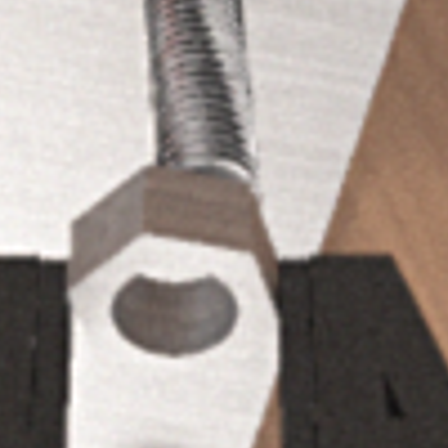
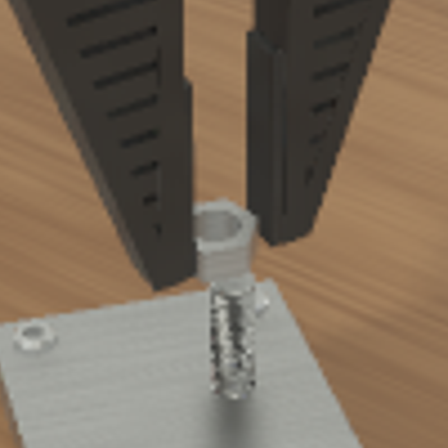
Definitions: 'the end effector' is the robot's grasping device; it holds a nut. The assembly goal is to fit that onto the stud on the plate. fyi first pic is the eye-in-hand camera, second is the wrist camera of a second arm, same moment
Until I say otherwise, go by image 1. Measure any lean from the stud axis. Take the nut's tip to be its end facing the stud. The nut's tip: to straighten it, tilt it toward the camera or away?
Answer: Away, by 4°.
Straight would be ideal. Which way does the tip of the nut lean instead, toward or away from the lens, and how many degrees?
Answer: Toward the lens, 4°
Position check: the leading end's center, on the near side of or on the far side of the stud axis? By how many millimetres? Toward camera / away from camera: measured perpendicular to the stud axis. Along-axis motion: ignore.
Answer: near side, 1.1 mm
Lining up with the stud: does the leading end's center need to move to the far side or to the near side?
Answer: far side
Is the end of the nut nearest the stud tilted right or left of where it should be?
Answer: right
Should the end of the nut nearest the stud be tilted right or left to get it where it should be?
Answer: left
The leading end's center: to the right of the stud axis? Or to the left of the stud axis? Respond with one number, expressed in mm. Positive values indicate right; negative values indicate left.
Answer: -1.8
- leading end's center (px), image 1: [175, 236]
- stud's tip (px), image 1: [207, 204]
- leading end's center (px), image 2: [215, 257]
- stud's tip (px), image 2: [232, 279]
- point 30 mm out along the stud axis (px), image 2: [232, 71]
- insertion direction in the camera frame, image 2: [0.05, 0.83, 0.56]
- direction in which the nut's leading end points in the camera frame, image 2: [0.06, 0.78, 0.63]
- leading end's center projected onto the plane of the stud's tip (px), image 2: [215, 279]
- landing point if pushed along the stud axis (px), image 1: [172, 191]
